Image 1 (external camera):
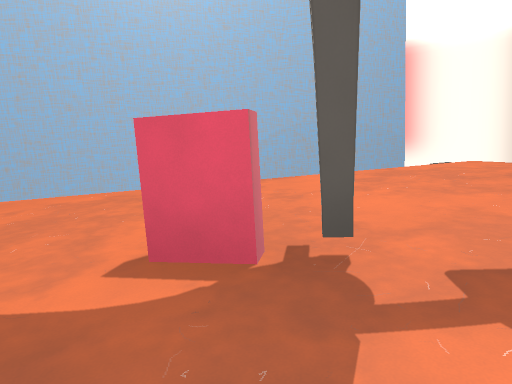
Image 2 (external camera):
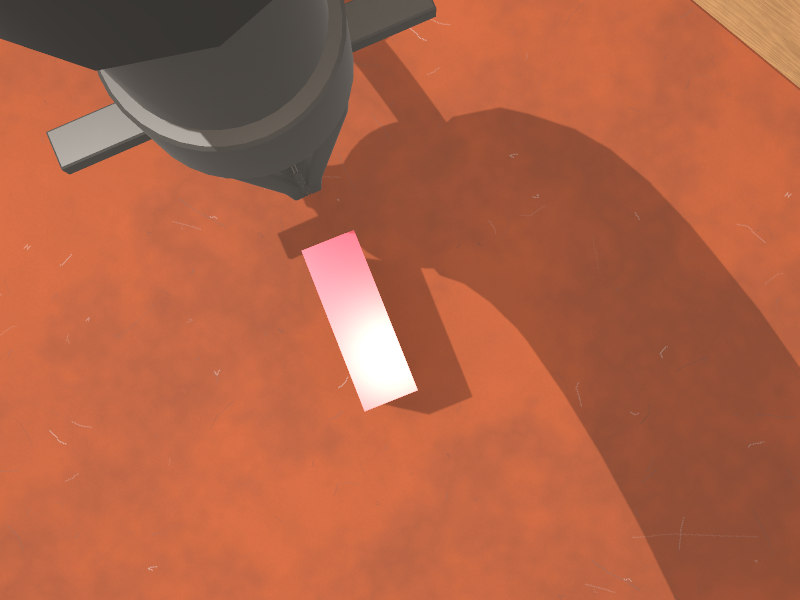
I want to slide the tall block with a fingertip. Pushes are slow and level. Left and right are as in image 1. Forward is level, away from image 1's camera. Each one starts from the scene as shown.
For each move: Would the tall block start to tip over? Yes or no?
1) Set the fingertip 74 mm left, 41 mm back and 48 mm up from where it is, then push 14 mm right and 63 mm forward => Yes
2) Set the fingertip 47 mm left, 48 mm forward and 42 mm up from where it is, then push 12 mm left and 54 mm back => Yes
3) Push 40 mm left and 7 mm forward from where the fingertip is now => No
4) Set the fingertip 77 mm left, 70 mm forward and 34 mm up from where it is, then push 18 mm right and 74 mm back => Yes
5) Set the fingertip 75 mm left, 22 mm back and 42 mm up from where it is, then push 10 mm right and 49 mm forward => Yes
